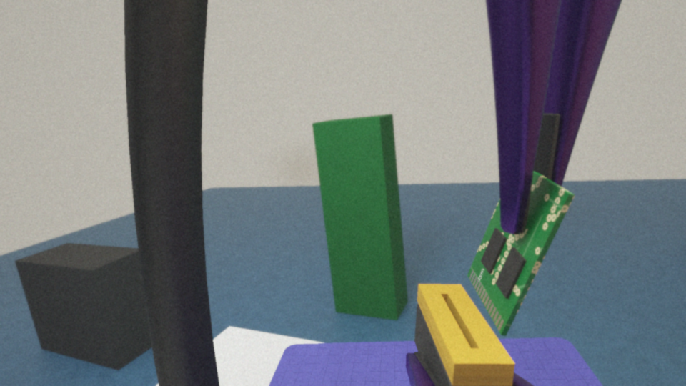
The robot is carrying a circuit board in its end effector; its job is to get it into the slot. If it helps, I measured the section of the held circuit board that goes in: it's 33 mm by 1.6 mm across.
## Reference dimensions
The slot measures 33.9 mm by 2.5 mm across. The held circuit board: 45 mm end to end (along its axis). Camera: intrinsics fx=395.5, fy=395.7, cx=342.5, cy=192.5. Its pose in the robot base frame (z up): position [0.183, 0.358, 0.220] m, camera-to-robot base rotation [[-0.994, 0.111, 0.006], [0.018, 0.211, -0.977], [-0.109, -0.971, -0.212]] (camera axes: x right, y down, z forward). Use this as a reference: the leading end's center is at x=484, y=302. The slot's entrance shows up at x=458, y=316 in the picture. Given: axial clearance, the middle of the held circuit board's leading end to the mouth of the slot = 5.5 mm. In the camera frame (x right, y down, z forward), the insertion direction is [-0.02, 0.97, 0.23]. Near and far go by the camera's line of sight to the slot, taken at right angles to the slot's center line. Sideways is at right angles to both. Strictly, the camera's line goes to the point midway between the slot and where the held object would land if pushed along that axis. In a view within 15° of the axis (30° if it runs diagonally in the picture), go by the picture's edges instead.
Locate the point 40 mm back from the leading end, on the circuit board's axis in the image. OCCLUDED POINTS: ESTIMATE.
x=534, y=191
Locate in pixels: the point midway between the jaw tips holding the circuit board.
x=525, y=229
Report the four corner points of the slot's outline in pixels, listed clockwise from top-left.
x=441, y=292, x=447, y=292, x=480, y=347, x=471, y=347
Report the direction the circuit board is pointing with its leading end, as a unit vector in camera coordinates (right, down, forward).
[-0.26, 0.91, 0.32]
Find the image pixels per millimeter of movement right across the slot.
3.2
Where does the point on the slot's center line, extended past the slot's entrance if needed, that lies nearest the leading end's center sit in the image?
x=459, y=301
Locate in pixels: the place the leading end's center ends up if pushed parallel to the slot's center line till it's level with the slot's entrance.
x=482, y=317
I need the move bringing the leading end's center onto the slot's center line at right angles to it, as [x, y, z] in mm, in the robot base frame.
[7.9, -0.4, 1.0]
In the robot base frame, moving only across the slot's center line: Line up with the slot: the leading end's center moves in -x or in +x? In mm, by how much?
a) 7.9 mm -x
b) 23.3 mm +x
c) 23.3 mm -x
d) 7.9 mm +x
d
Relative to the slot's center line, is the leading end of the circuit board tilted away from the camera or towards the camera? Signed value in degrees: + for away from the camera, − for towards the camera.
0.7
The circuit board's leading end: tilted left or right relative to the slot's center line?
left
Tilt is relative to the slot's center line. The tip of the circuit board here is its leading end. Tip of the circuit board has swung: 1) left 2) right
1
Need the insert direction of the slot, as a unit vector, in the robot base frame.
[0.13, -0.02, -0.99]
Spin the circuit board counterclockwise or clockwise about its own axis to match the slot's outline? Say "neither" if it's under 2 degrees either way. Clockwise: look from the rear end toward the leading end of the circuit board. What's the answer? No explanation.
neither
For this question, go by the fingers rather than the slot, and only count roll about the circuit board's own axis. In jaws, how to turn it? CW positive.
-29.9°
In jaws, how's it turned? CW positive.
+29.9°
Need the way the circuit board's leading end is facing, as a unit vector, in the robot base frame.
[0.36, -0.12, -0.92]
